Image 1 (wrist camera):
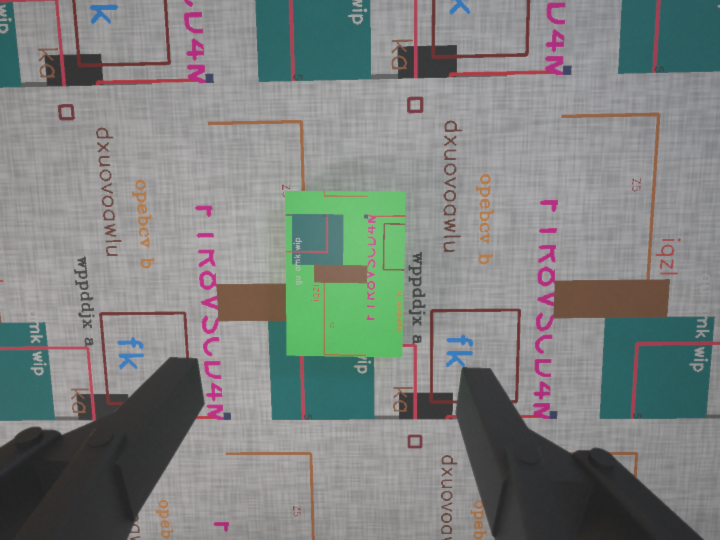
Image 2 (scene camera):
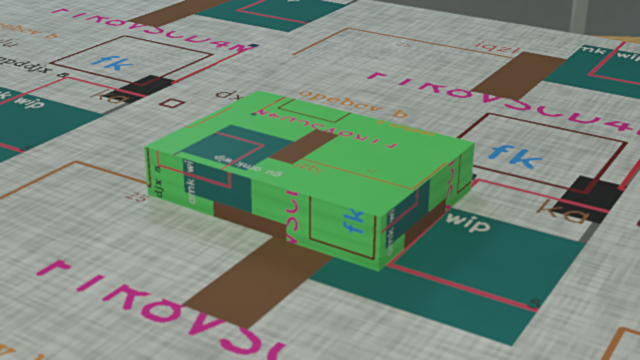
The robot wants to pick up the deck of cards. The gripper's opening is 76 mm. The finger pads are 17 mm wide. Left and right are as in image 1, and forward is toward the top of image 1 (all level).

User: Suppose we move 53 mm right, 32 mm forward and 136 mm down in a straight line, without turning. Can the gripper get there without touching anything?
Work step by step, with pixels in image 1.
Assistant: Path of the gripper's tip: (329, 386) to (433, 251)
Height above the table: 98 mm to -39 mm
After 87 mm, a finger hits the deck of cards at (315, 298).
Answer: No.
